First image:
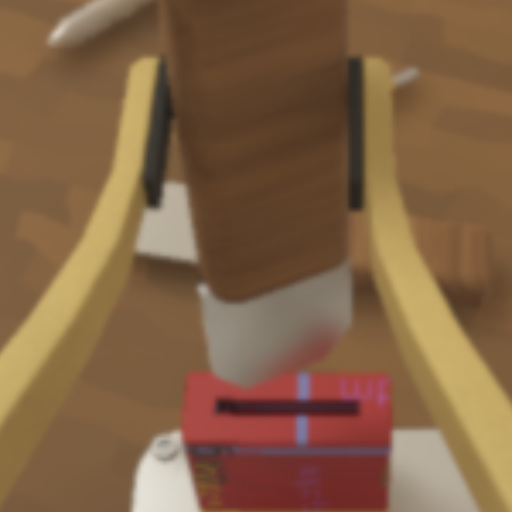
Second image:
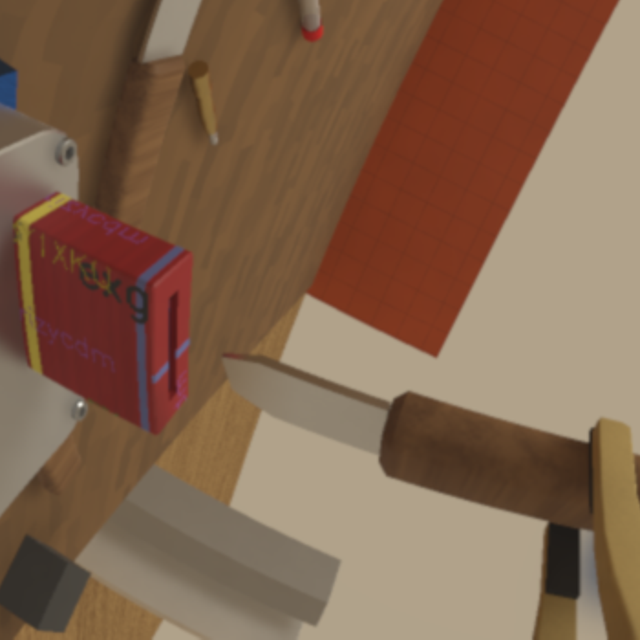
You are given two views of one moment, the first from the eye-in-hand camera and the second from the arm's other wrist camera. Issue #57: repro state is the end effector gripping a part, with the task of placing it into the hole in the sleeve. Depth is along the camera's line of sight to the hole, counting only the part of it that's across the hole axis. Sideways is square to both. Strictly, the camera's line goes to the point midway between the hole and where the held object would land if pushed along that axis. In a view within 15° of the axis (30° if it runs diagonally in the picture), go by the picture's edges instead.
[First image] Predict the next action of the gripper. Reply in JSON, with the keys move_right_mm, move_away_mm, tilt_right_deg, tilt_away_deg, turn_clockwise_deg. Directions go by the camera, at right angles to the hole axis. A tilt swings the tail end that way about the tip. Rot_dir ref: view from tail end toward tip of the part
{"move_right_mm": 0.0, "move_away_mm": -0.3, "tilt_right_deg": 0, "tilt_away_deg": 0, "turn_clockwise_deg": 25}
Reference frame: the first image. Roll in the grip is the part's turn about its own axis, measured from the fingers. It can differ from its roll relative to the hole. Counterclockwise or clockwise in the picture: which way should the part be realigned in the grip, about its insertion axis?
clockwise
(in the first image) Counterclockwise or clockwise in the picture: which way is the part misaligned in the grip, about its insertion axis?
counterclockwise
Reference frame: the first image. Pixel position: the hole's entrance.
(287, 407)
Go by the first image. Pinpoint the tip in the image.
(284, 372)
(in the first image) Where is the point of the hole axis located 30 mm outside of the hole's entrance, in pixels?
(278, 310)
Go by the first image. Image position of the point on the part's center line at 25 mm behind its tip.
(276, 284)
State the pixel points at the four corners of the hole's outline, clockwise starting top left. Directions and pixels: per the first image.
(214, 398), (360, 399), (360, 416), (213, 415)
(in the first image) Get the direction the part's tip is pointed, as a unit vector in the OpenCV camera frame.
[0.00, 0.75, 0.66]
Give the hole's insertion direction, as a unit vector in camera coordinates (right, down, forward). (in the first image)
[0.00, 0.75, 0.66]
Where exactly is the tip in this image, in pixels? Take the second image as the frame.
(227, 372)
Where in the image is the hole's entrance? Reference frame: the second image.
(172, 348)
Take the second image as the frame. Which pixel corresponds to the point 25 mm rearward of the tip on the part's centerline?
(357, 422)
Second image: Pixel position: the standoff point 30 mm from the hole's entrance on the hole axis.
(322, 410)
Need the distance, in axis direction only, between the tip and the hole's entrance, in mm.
11.5
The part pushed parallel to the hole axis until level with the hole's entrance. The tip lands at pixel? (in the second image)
(173, 348)
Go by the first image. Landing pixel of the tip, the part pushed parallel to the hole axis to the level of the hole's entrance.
(287, 406)
